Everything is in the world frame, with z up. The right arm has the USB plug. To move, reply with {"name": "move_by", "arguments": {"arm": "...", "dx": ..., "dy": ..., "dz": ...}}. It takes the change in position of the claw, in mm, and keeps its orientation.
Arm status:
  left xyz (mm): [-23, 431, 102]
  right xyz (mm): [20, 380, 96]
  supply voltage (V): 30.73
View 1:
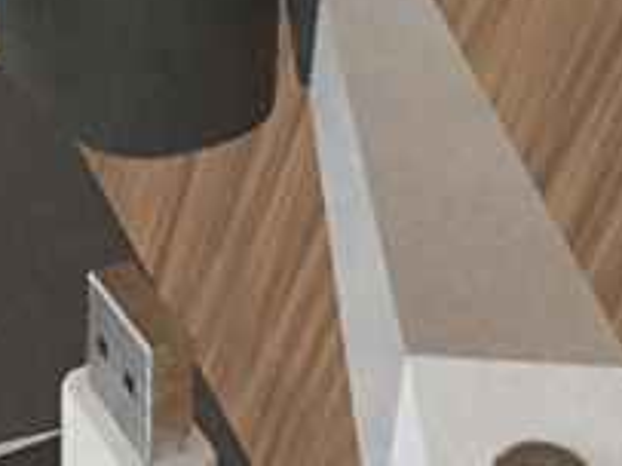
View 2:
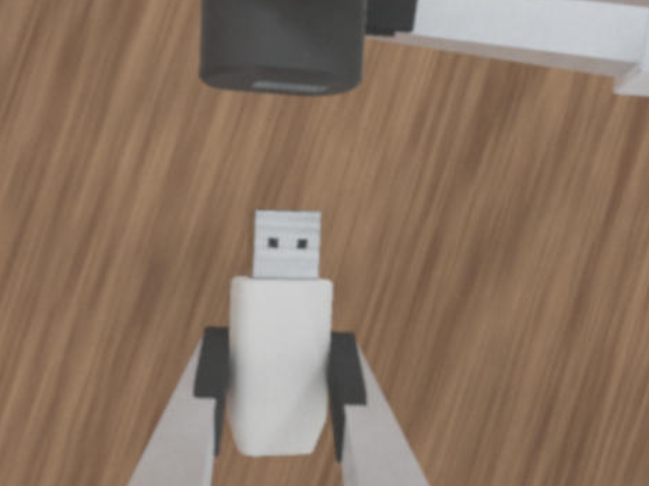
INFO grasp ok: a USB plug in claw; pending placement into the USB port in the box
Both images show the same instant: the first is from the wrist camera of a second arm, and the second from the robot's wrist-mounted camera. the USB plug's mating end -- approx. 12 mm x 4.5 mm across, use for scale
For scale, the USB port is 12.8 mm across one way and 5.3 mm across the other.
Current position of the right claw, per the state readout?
[20, 380, 96]
